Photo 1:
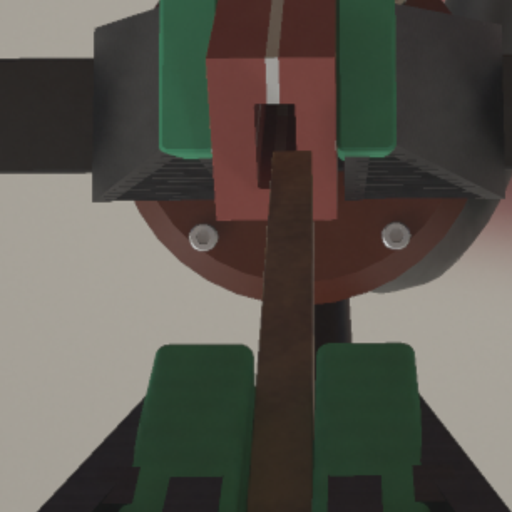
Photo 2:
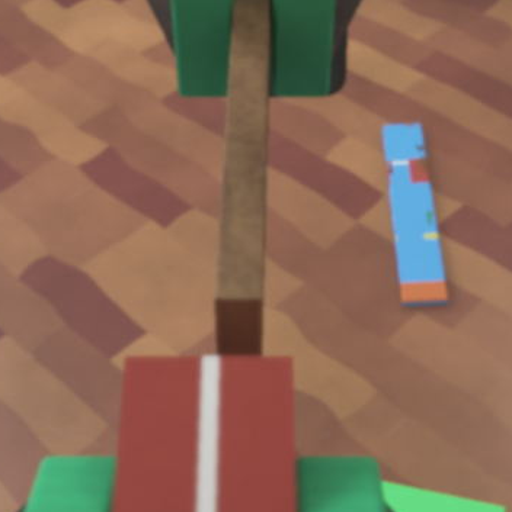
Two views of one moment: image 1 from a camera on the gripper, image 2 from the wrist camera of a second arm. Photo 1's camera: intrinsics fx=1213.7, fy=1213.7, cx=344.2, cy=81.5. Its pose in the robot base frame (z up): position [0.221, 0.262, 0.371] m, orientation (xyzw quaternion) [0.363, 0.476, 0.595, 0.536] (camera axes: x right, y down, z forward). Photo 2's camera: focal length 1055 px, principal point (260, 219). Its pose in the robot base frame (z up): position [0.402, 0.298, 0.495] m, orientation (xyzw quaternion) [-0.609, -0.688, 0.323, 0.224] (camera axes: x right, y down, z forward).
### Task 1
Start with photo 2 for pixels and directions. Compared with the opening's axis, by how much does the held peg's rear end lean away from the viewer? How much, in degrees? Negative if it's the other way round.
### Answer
8
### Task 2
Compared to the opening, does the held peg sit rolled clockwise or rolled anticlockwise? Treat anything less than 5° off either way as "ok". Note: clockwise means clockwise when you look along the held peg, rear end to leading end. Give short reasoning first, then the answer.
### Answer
Across its leading end, its midline runs from (215, 334) to (262, 335)
Matched to the opening, that would run from (215, 334) to (262, 335)
So it's rolled about 0°
So: ok
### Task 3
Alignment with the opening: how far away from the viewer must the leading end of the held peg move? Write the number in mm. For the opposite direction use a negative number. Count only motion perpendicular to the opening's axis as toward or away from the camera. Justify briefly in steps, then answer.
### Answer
Photo 2: leading end at (239, 335), opening at (216, 406)
Photo 1: leading end at (293, 196), opening at (276, 146)
Let g be the gap along the axis, d the offset away from photo 2's camera, and s the offset to the right in photo 2
s ≈ 1.9 mm
In photo 2 it looks 6.4 mm out along the axis: 0.91 g - 0.42 d = 6.4
In photo 1 it looks 5.2 mm out along the axis: 0.52 g - 0.85 d - 0.12 s = 5.2
Solving: g = 5.7 mm, d = -2.9 mm
So: 2.9
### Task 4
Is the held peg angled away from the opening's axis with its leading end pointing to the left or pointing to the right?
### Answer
left
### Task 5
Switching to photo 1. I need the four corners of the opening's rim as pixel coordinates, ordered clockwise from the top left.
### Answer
(253, 103), (295, 103), (297, 188), (257, 188)
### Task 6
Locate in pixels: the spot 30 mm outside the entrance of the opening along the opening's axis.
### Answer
(261, 319)
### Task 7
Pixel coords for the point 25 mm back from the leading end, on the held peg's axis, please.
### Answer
(289, 317)
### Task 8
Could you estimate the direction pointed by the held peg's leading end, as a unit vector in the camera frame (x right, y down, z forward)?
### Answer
[-0.03, -0.34, 0.94]
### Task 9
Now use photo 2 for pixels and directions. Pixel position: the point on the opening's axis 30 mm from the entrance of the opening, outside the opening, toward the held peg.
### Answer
(223, 146)
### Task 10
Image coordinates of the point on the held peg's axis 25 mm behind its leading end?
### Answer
(247, 146)
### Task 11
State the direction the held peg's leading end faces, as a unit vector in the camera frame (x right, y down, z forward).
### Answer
[-0.02, 0.73, -0.68]
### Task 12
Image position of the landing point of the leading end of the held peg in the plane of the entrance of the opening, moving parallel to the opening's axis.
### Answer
(238, 393)
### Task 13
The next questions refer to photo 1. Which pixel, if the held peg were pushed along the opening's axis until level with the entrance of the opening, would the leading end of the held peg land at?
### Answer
(295, 168)
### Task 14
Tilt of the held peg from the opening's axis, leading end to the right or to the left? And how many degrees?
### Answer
left, 1°
